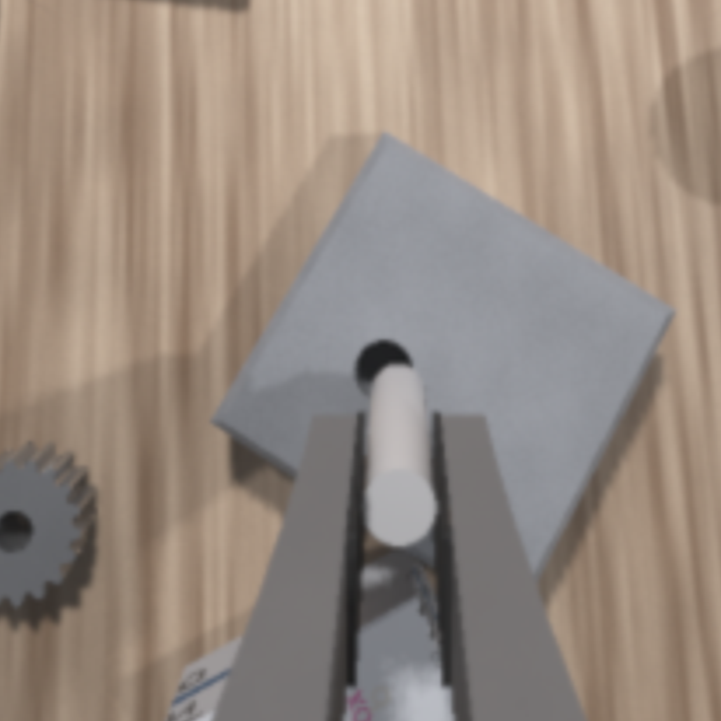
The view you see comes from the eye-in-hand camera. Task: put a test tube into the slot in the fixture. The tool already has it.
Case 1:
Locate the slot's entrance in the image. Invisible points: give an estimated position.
(383, 370)
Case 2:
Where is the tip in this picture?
(398, 391)
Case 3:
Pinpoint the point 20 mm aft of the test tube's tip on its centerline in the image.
(398, 431)
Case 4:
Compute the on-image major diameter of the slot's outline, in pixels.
62
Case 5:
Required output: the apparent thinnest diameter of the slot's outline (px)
58
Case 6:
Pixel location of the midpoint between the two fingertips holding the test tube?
(399, 471)
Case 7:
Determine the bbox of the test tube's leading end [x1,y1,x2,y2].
[374, 366, 422, 416]
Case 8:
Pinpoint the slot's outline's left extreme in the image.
(354, 370)
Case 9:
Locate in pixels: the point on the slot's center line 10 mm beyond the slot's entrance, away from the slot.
(384, 382)
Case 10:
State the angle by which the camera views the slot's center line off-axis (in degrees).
12
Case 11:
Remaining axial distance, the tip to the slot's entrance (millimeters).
Hard to tell from nearly end-on: probably 0 to 19 mm. A look from the side would help.
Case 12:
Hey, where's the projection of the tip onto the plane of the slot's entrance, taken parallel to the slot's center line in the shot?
(398, 388)
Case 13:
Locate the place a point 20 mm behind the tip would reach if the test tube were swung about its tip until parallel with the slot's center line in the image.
(401, 419)
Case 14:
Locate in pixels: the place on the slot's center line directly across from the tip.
(383, 372)
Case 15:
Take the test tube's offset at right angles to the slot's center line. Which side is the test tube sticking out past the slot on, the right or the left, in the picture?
right
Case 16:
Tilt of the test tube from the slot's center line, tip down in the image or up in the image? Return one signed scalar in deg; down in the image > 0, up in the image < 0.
-5
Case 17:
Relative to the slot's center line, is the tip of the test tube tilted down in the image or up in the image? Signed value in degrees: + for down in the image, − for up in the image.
-5
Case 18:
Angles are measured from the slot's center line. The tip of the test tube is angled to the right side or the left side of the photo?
It is angled to the right side.
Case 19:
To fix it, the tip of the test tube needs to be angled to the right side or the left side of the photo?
It needs to be angled to the left side.
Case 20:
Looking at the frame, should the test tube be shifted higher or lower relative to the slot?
Higher
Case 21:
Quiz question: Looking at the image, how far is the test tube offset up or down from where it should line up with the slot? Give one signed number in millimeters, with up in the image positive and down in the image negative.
-3.2 mm
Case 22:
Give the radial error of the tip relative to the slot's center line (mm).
4.2
